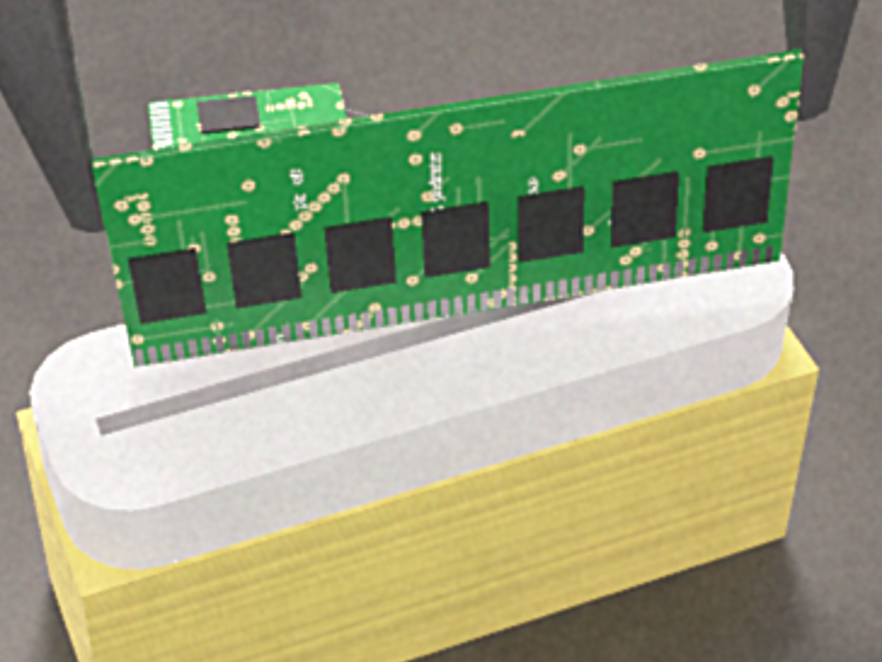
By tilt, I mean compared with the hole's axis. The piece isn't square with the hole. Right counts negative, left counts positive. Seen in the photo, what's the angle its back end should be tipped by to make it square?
-2.6°
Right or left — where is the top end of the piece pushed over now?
It is pushed over to the left.
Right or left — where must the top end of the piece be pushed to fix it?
It must be pushed to the right.
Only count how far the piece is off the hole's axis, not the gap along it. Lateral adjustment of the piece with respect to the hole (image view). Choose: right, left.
Left
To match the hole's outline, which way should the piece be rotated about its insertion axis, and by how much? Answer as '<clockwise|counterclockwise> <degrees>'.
counterclockwise 11.2
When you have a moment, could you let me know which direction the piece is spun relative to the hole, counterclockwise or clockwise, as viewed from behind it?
Clockwise
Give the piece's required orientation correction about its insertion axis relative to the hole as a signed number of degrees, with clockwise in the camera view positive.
-11.2°
